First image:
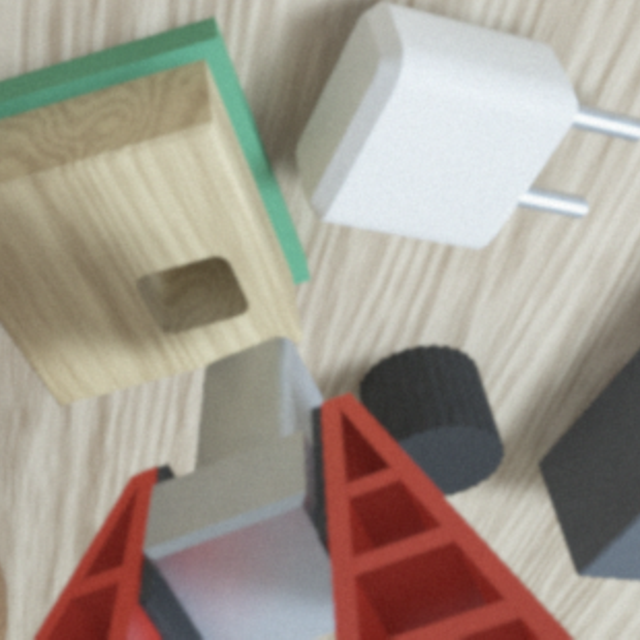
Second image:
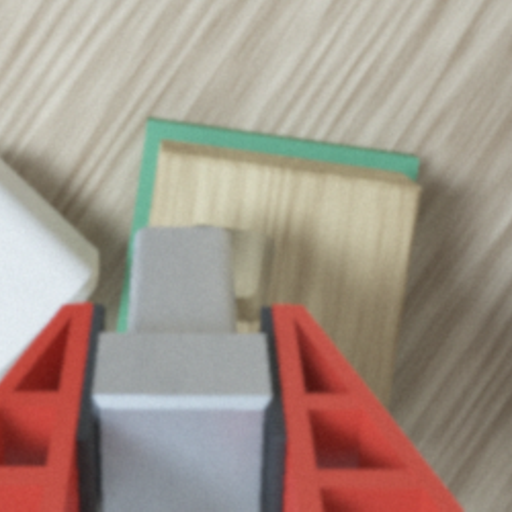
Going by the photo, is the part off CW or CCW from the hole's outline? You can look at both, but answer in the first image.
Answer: It's off 8° CCW.
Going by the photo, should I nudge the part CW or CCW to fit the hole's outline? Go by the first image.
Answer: Nudge it 8° CW.
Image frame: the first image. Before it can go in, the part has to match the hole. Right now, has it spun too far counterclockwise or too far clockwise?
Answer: counterclockwise
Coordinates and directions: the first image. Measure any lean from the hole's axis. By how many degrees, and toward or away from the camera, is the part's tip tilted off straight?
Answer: 19 degrees, away from the camera.
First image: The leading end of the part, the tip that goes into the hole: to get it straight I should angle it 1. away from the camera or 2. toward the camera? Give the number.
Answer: 2
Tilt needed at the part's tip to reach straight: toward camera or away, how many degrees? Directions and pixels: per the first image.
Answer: Toward, 19°
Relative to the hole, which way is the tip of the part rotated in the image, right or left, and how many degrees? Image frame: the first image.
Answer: Right, 6 degrees
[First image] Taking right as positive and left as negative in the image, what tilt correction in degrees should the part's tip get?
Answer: -6°
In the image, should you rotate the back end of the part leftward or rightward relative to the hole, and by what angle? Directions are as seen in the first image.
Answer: Rightward, 6°
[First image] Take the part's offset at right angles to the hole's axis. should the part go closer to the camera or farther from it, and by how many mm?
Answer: closer to the camera, 3 mm
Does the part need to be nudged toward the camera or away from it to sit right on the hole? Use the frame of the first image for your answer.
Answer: Toward it
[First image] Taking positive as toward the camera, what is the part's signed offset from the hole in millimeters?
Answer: -3 mm
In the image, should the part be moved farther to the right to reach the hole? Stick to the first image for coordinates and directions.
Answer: No
